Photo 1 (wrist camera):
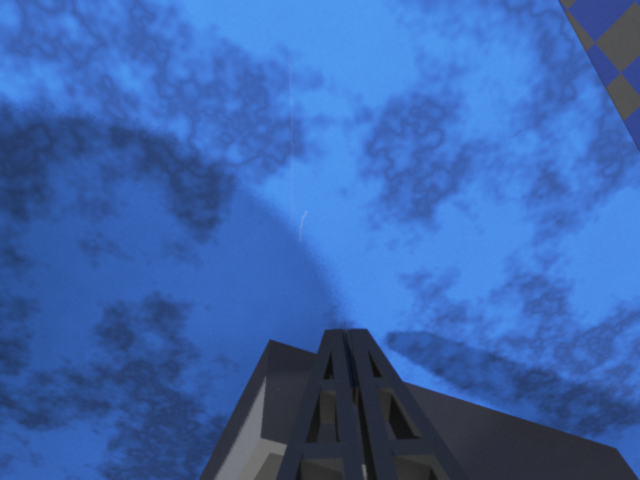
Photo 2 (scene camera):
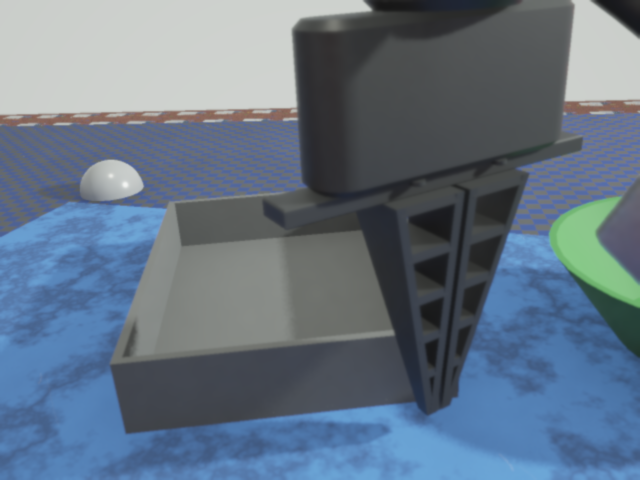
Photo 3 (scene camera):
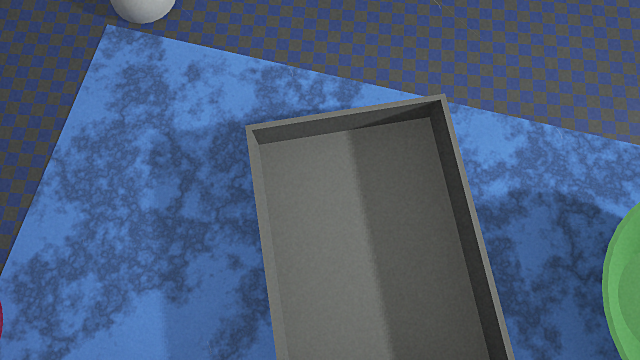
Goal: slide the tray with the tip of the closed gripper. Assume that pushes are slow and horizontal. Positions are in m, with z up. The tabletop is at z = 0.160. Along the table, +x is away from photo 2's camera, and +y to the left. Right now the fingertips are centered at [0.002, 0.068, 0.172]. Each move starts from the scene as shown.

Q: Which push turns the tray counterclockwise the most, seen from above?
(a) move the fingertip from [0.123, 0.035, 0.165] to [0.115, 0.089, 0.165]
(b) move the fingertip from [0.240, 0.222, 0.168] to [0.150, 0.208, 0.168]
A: (b)
